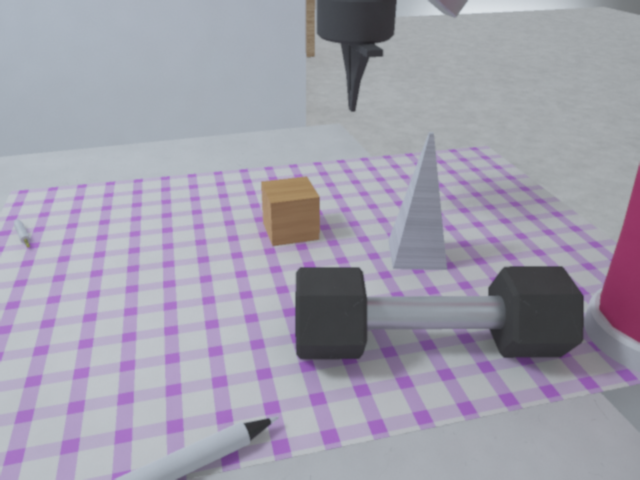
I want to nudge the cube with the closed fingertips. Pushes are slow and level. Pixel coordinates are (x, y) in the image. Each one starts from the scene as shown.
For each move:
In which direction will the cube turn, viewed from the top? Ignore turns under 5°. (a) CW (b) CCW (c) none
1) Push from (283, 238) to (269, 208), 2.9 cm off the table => a
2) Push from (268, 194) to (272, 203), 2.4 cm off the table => b
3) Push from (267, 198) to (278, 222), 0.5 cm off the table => b
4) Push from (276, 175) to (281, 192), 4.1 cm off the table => b
